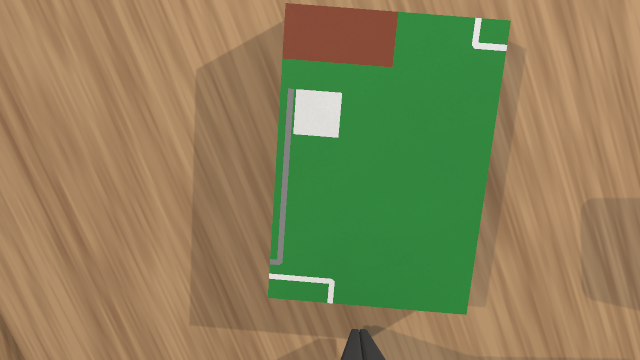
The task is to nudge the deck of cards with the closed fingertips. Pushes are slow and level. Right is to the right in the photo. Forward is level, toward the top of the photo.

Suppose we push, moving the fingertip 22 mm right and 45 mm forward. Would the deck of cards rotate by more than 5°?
Yes.

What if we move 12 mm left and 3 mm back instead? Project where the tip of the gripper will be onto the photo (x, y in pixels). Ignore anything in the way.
(323, 353)

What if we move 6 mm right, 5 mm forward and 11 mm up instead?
(379, 351)
